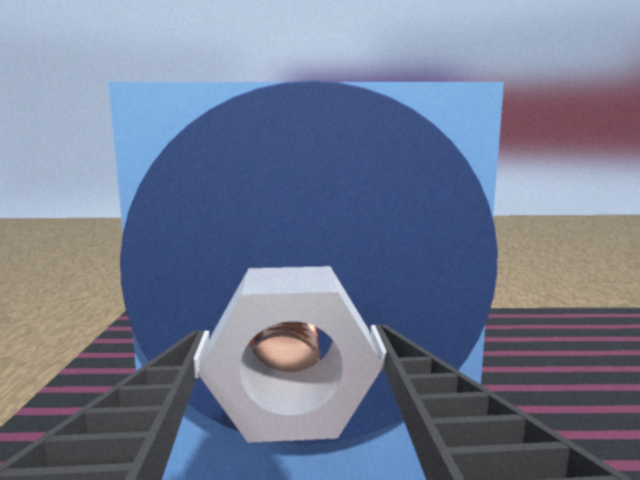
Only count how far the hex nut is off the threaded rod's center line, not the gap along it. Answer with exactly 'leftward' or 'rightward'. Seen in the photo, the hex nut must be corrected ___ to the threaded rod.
leftward
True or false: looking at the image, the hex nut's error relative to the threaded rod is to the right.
True
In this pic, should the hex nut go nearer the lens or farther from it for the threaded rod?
Farther
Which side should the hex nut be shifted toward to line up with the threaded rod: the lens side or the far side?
the far side
